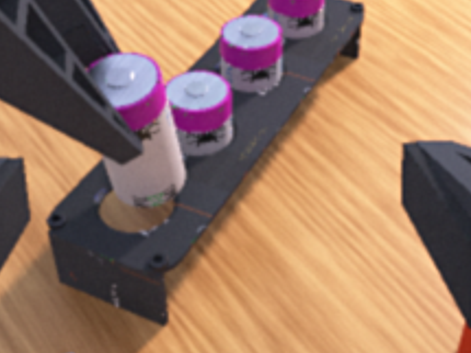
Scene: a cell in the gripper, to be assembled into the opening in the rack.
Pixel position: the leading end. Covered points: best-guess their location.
x=149, y=179

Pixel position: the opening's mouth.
x=136, y=202

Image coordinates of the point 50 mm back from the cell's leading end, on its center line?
x=120, y=79

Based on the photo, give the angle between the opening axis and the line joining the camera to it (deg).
46°

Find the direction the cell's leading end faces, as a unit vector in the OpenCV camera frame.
[0.07, 0.65, 0.76]

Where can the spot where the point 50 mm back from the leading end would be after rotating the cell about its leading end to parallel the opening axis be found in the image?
x=135, y=65

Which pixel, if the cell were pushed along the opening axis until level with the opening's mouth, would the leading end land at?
x=151, y=195

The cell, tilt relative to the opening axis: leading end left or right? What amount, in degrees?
Right, 6°

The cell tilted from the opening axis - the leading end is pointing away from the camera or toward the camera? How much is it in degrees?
Away, 7°

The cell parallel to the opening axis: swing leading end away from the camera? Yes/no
No

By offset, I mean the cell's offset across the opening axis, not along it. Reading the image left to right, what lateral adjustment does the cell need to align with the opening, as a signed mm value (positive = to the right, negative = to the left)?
-6 mm
